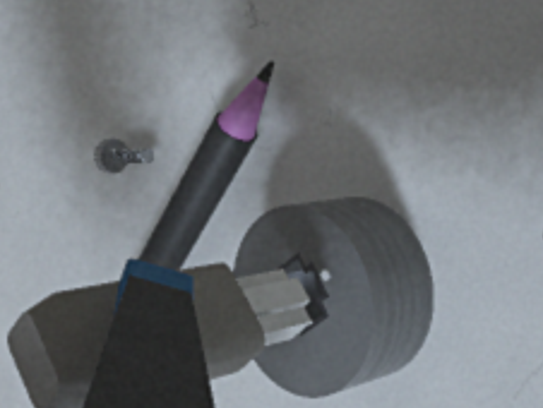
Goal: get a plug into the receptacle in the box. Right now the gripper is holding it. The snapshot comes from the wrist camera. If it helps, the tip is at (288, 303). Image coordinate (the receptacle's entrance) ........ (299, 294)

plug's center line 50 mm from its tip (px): (65, 354)
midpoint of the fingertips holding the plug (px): (136, 329)
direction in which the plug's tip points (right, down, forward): [0.81, -0.15, 0.57]
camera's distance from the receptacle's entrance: 19.5 cm
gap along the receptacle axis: 9.5 mm
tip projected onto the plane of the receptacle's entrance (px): (322, 295)
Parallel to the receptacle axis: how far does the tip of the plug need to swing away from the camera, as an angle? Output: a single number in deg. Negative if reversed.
0
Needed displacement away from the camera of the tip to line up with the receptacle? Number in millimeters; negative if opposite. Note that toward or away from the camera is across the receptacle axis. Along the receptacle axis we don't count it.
+6.0
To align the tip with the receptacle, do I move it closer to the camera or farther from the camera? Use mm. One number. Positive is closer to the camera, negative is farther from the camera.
-6.0
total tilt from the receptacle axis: 0°
